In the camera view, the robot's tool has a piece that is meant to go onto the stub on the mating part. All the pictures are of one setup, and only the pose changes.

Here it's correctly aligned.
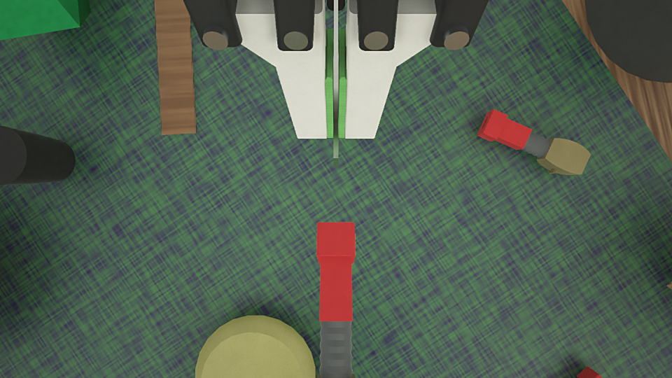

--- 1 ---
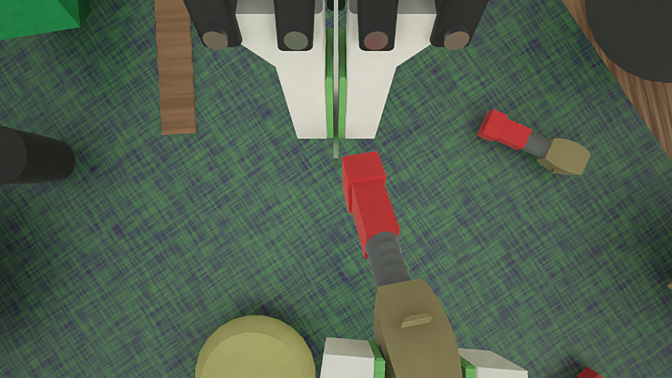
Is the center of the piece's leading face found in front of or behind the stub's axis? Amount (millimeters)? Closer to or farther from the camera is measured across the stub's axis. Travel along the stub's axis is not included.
3.6 mm in front

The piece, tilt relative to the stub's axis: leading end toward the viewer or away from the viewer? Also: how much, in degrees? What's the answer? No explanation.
19° away

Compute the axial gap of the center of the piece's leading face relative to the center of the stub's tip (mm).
4.3

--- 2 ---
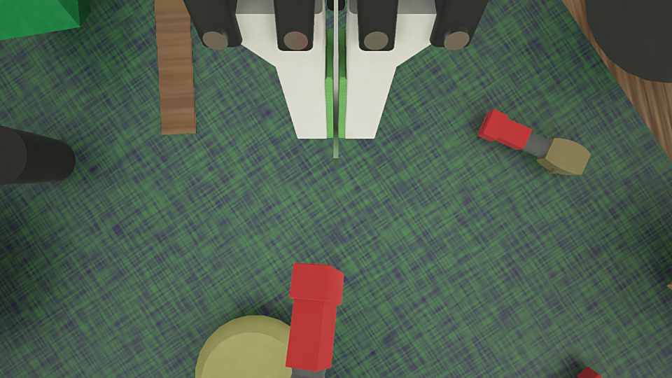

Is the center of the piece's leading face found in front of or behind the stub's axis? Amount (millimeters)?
0.5 mm behind

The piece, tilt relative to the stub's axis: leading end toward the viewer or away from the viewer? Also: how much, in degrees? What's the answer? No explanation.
0°

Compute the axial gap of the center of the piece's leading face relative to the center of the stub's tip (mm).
29.6

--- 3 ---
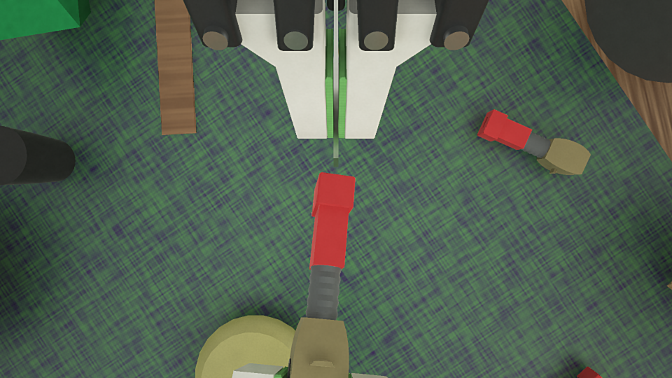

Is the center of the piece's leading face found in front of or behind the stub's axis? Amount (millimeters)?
1.0 mm in front

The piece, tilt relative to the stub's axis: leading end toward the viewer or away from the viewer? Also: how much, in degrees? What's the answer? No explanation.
0°

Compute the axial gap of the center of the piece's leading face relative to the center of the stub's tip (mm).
6.7

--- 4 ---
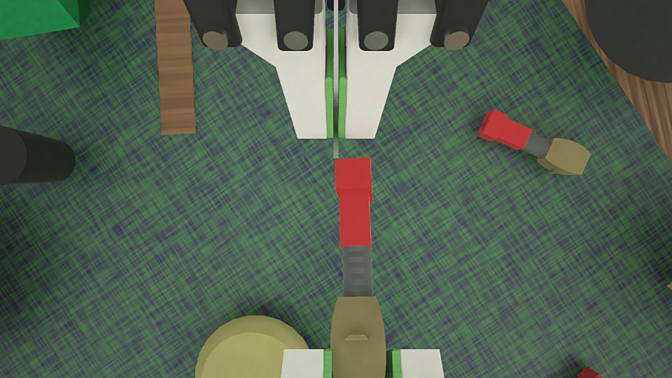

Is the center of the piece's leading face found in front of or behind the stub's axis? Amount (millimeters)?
0.3 mm behind

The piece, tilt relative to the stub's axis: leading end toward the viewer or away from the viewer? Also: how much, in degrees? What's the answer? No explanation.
0°

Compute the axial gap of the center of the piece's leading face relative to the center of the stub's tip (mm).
1.6
